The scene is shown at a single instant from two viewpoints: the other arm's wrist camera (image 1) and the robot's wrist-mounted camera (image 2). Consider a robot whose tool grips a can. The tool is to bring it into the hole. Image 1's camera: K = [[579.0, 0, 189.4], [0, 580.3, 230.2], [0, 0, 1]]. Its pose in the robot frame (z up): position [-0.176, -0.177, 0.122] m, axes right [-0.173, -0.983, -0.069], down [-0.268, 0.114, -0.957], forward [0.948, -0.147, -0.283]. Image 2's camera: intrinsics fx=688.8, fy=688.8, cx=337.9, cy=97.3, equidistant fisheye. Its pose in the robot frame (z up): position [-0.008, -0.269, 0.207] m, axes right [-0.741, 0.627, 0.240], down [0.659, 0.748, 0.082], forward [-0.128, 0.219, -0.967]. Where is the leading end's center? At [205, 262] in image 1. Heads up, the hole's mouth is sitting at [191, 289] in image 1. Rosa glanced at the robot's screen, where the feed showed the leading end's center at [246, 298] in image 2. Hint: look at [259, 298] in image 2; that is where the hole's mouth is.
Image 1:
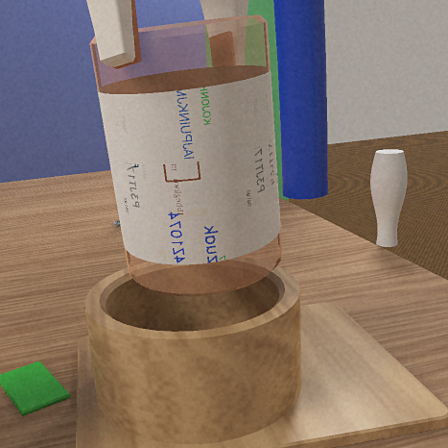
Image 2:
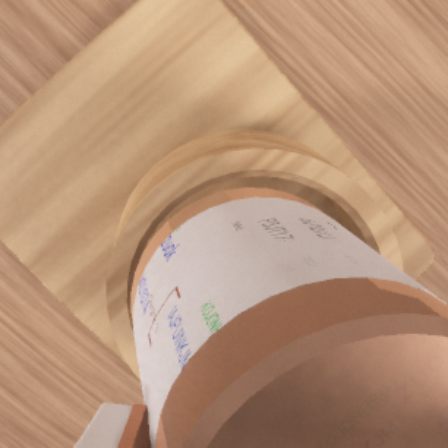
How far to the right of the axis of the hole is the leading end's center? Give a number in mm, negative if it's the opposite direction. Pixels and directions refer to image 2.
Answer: -2.9

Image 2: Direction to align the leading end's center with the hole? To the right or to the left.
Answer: right

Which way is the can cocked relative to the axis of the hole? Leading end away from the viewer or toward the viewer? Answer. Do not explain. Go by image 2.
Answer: toward

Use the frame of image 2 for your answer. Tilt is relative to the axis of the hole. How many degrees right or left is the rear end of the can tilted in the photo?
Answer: 5.1° right.

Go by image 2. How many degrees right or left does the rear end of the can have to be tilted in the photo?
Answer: 5.1° left.

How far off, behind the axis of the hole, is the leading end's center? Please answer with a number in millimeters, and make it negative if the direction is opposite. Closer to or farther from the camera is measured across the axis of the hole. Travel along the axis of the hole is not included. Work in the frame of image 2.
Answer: -5.0

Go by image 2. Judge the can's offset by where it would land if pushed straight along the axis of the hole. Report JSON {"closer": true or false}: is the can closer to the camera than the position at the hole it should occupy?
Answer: {"closer": true}
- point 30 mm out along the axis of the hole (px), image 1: [186, 210]
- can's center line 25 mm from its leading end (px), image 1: [197, 197]
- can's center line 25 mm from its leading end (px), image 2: [272, 340]
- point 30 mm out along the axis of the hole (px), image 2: [277, 347]
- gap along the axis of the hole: 9.6 mm
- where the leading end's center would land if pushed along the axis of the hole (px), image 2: [242, 284]
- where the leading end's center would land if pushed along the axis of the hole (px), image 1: [206, 287]
